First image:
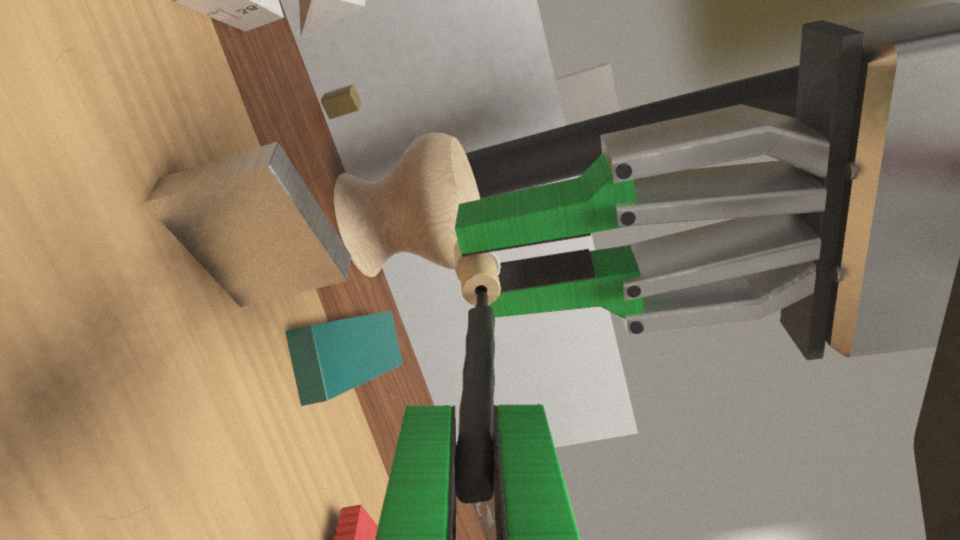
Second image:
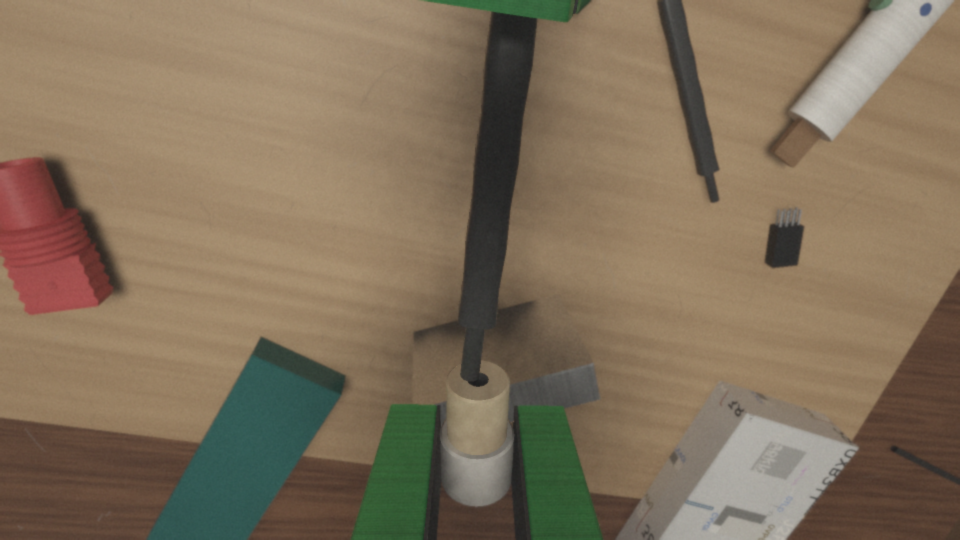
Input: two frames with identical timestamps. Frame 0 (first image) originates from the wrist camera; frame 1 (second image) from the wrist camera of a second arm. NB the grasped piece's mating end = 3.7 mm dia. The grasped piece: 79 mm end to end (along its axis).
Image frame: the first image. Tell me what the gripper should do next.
Swing the grasped piece's rear end 5° right and 5° away from the camera, pivoting on its tip. Move the grasped piece 0.002 m toward the camera. Then guide it straight in.
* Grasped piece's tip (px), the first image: (482, 296)
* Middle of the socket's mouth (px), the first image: (481, 290)
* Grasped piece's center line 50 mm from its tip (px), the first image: (477, 396)
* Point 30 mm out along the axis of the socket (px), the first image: (489, 349)
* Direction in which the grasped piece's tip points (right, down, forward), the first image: [0.04, -0.43, 0.90]
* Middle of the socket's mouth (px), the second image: (477, 379)
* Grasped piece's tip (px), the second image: (469, 376)
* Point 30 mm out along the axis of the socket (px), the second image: (480, 240)
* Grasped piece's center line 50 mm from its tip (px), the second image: (502, 107)
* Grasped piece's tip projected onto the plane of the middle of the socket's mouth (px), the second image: (469, 379)
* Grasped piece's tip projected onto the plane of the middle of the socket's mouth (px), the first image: (482, 294)
